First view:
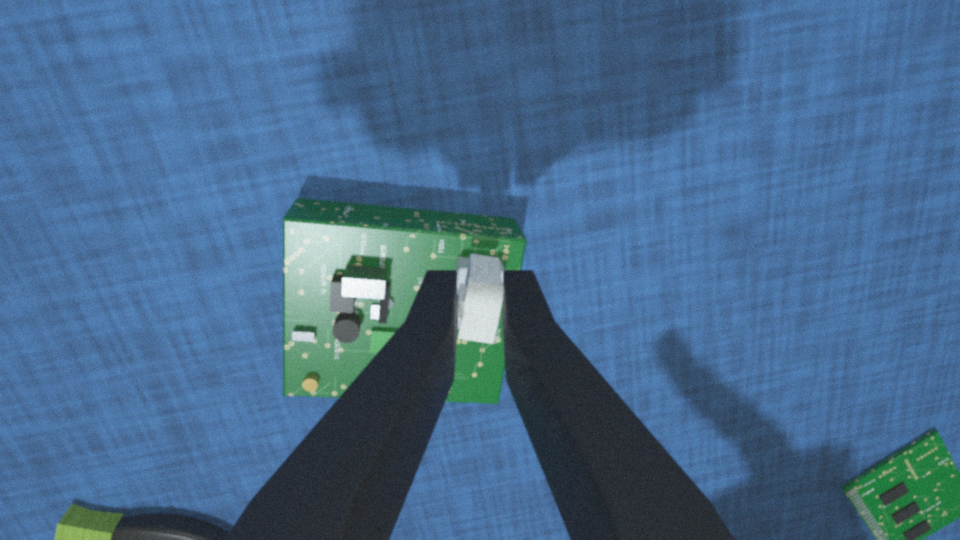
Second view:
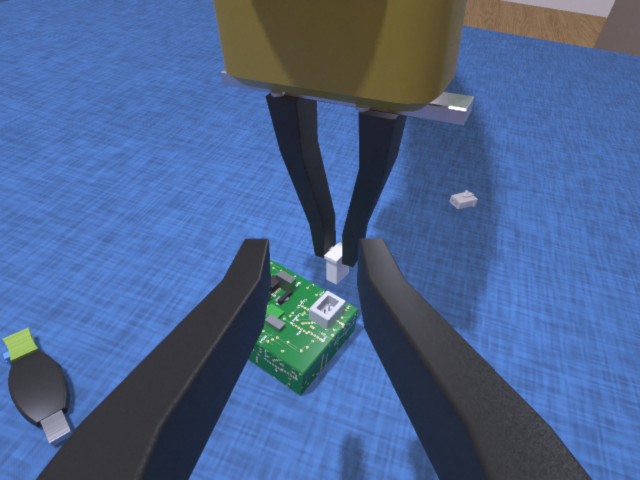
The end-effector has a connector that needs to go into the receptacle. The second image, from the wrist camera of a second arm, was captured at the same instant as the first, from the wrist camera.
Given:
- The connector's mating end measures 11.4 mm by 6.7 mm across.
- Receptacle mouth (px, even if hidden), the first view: [478, 300]
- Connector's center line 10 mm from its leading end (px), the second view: [337, 261]
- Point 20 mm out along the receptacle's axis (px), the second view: [331, 277]
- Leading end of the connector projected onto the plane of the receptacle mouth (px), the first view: [475, 260]
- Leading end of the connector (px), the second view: [337, 276]
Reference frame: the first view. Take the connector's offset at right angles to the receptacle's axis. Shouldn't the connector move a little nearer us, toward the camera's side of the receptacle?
No
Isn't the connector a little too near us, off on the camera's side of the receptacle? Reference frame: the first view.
Yes
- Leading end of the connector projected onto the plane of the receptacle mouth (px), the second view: [335, 290]
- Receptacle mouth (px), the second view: [327, 304]
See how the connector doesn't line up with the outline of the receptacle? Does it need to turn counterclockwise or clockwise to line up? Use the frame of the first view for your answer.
counterclockwise
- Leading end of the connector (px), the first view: [480, 278]
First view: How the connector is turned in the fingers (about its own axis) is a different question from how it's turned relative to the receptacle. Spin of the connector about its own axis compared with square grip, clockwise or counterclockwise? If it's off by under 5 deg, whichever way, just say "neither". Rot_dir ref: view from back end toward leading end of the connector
Clockwise
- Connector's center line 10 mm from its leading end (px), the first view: [480, 298]
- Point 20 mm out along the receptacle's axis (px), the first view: [489, 340]
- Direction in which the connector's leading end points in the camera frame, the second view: [0.02, 0.78, 0.62]
